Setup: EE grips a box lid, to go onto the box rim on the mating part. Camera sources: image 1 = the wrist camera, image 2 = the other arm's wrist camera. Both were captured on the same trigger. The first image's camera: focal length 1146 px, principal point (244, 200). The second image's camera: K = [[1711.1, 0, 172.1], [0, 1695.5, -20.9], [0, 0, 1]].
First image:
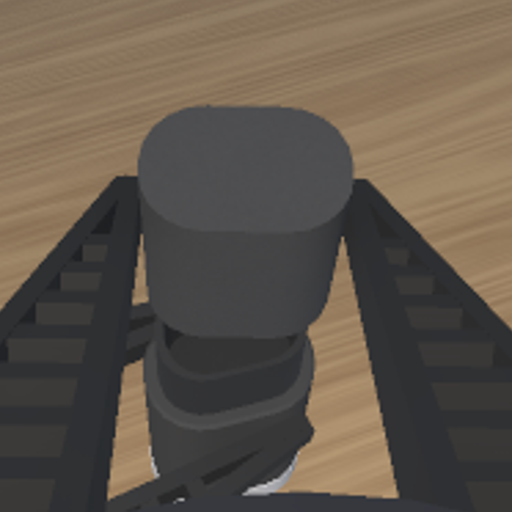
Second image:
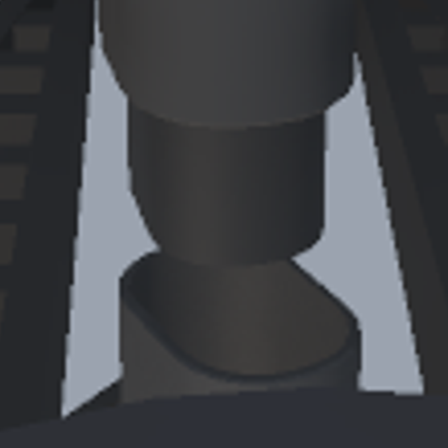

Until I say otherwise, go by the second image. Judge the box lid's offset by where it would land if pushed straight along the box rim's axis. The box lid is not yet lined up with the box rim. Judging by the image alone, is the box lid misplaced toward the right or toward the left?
Toward the right
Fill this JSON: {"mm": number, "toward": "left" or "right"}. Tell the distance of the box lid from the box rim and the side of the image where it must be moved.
{"mm": 1.3, "toward": "left"}
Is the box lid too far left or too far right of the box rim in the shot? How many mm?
Right, 1.3 mm
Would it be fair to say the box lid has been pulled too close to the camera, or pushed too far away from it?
pushed
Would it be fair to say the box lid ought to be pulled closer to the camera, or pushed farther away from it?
pulled
